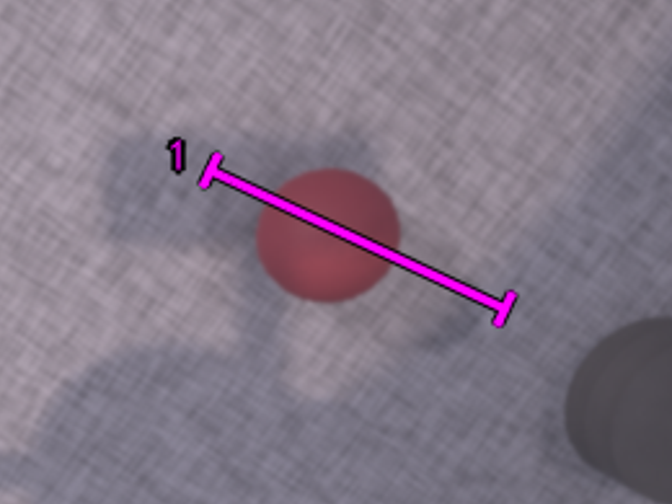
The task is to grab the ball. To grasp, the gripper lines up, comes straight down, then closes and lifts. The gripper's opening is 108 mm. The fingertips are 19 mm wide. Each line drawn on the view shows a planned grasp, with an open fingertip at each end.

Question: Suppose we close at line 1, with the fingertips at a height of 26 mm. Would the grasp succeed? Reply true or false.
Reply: true
